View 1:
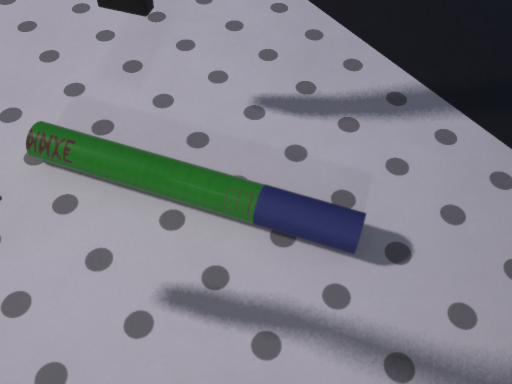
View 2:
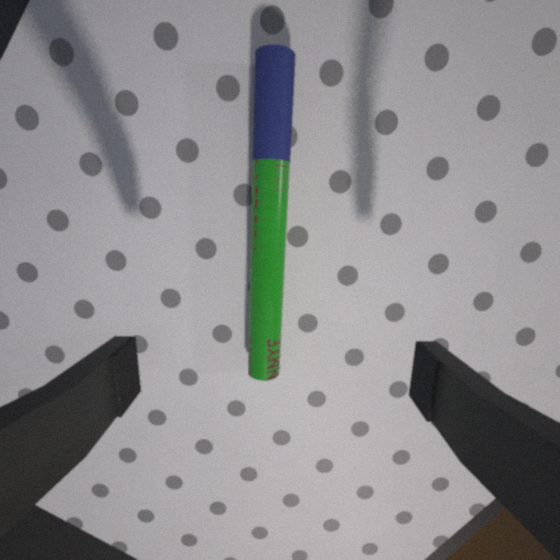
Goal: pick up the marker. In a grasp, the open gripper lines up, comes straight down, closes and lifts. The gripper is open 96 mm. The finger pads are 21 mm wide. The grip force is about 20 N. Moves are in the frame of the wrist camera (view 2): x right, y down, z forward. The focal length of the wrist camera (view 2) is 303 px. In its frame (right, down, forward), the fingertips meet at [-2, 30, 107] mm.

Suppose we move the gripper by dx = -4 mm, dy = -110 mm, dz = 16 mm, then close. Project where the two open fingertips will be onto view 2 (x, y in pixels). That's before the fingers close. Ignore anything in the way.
[148, 80] and [385, 85]

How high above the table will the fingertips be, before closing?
8 mm

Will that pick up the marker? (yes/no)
yes

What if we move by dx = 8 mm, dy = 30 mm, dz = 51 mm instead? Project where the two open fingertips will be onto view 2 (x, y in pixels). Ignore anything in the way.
[199, 395] and [384, 398]

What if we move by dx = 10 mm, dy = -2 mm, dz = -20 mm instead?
[141, 377] and [475, 382]
